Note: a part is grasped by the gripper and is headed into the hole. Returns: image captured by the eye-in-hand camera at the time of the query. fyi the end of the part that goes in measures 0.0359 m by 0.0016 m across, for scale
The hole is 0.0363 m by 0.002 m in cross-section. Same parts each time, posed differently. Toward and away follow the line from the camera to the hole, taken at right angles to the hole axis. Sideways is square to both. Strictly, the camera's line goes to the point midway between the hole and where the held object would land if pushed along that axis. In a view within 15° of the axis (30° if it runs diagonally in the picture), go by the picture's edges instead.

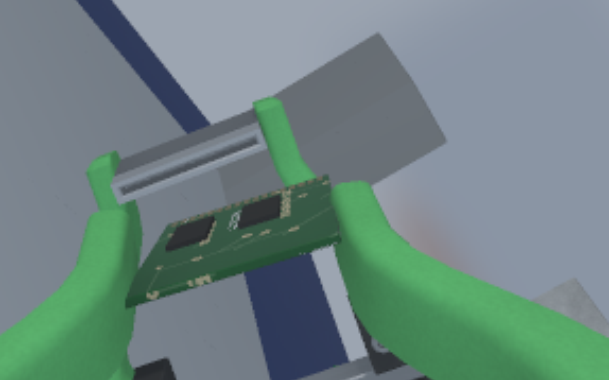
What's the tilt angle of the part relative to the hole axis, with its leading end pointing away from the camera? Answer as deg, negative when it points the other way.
6.2
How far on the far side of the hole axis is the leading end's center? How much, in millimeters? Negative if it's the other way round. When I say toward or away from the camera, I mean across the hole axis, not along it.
-1
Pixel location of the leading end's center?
[248, 202]

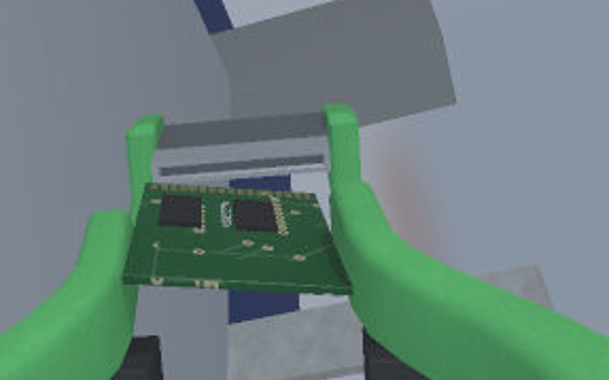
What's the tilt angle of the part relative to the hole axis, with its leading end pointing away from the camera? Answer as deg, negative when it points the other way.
8.3
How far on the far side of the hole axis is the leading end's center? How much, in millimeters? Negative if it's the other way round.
2
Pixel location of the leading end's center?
[230, 191]

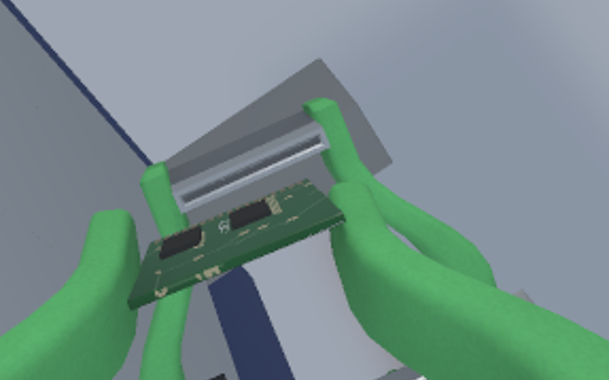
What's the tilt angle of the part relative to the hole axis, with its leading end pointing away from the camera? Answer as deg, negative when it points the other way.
10.0
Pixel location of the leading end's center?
[230, 213]

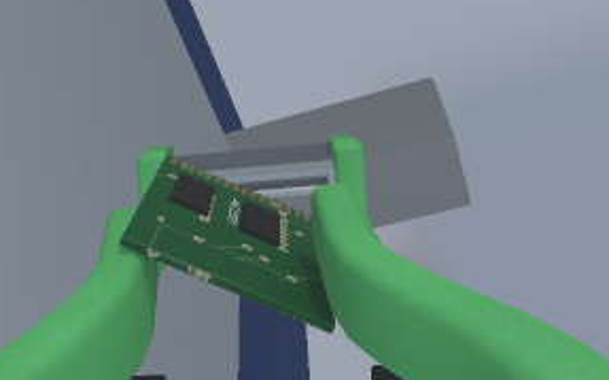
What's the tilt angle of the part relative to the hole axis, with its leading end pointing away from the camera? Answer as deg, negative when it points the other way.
0.0
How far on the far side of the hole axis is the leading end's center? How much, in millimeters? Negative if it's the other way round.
-3
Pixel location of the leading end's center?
[243, 191]

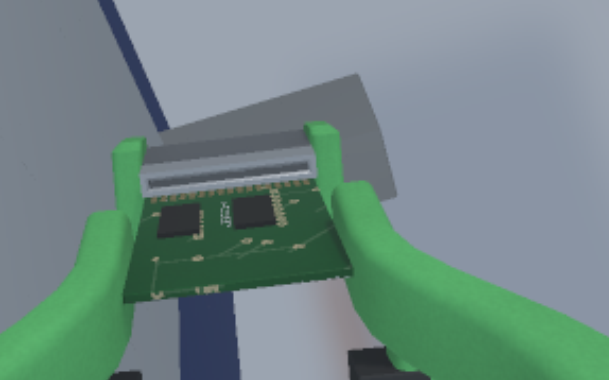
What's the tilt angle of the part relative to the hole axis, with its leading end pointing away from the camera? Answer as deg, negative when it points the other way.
0.0
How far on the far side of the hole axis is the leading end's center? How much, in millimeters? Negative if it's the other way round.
0
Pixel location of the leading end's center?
[230, 191]

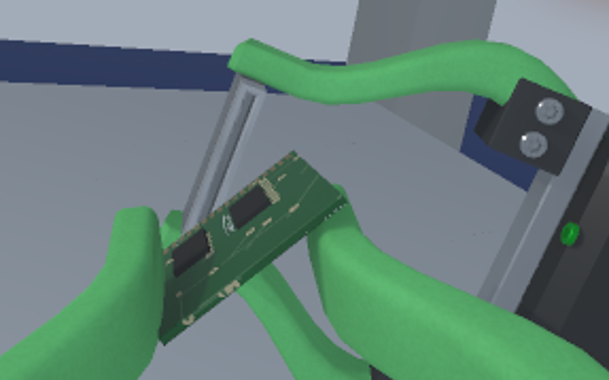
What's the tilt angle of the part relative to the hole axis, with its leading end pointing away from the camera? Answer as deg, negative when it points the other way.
6.5
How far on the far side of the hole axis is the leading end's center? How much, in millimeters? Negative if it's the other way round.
5
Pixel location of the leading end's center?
[228, 204]

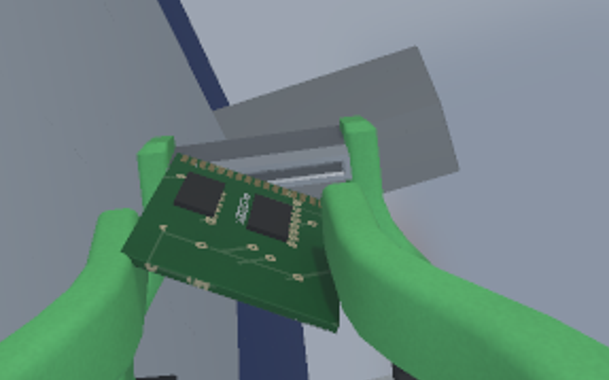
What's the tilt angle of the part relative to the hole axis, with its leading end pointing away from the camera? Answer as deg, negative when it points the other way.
-2.6
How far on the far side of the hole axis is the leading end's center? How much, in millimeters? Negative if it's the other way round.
0
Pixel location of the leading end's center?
[257, 181]

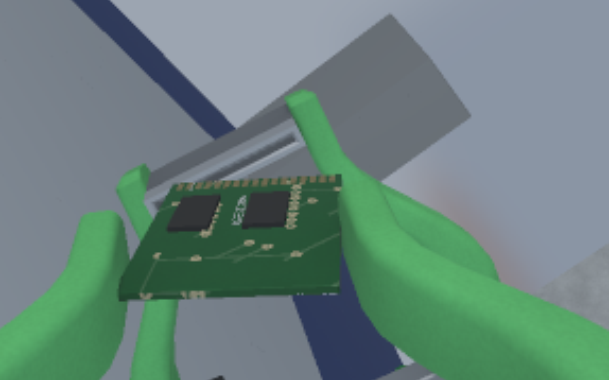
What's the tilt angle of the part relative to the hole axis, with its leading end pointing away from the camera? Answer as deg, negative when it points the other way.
-3.1
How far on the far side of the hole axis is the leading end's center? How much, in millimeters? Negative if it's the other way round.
-2
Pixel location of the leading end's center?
[256, 182]
